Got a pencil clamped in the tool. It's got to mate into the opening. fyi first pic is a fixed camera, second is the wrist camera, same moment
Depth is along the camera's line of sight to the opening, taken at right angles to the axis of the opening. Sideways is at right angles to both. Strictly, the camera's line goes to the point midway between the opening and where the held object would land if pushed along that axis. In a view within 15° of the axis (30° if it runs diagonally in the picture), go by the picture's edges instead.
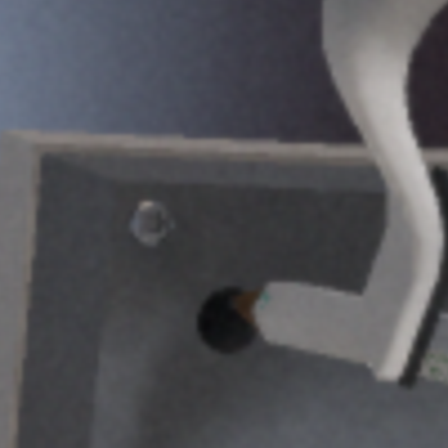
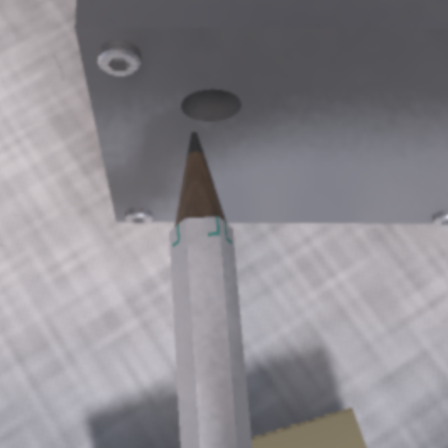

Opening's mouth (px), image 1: (229, 320)
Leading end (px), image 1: (231, 301)
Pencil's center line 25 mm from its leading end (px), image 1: (311, 318)
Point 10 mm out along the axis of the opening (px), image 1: (255, 332)
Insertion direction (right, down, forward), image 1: [-0.29, -0.22, 0.93]
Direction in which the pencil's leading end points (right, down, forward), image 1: [-0.35, -0.16, 0.92]
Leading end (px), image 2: (194, 133)
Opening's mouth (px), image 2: (211, 106)
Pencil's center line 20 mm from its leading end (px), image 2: (202, 255)
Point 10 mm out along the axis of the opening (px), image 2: (211, 163)
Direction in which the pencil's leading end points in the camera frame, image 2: [-0.05, -0.95, 0.32]
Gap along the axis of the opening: 6.9 mm
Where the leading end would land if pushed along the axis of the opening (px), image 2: (194, 92)
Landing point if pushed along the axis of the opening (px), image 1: (213, 293)
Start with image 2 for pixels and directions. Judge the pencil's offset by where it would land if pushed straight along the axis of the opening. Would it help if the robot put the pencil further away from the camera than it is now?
Yes
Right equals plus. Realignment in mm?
2.6 mm
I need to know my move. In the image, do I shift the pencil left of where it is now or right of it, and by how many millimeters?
Right of it, 2.6 mm
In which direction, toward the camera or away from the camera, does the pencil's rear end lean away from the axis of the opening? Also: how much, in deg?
3.8° toward
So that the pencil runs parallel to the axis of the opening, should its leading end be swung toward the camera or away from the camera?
Toward
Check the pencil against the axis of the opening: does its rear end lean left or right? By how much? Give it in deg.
3.6° right
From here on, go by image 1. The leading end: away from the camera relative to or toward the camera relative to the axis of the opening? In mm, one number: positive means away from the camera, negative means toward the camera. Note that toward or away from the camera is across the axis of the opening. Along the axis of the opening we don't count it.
-3.9
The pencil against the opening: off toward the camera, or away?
toward the camera
